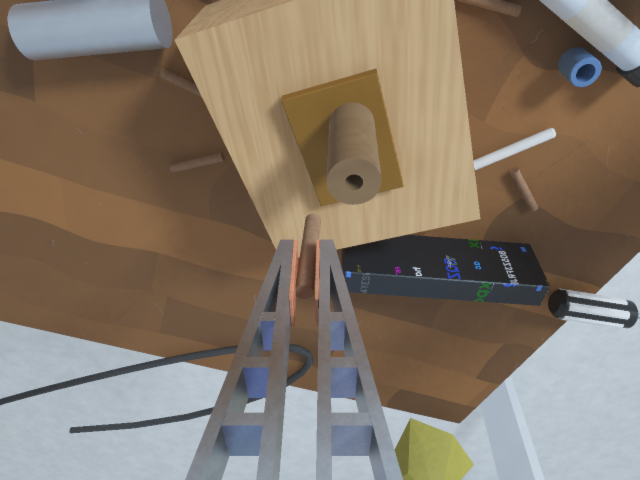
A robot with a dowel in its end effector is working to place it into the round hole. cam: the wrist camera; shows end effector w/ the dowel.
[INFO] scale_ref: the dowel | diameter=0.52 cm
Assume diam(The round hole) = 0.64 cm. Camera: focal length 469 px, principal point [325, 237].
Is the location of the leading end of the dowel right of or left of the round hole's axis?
left
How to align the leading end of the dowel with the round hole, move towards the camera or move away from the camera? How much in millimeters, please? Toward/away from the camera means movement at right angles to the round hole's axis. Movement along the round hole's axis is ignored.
towards, 3.8 mm
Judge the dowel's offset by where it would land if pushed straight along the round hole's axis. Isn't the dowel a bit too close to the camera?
No
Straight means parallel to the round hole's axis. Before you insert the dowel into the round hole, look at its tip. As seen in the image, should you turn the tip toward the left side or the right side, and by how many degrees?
The left side, 2 degrees
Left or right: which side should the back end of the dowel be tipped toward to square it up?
Right
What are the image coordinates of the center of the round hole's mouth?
[354, 182]
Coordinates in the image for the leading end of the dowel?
[313, 220]
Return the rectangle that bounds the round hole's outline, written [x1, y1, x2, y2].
[344, 174, 363, 190]
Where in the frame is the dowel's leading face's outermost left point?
[305, 219]
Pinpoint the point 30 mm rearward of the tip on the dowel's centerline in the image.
[304, 284]
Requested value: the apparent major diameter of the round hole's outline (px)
18 px
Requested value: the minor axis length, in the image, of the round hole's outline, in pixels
15 px
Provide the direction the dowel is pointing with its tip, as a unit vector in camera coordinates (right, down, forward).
[0.05, -0.62, 0.79]
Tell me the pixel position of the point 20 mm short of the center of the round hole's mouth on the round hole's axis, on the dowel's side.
[355, 216]
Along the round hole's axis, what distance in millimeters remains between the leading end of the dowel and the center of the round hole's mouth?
17.1 mm
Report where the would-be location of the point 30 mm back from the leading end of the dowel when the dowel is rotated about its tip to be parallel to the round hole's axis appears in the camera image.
[308, 285]
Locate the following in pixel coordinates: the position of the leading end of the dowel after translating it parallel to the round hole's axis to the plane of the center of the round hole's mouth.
[315, 190]
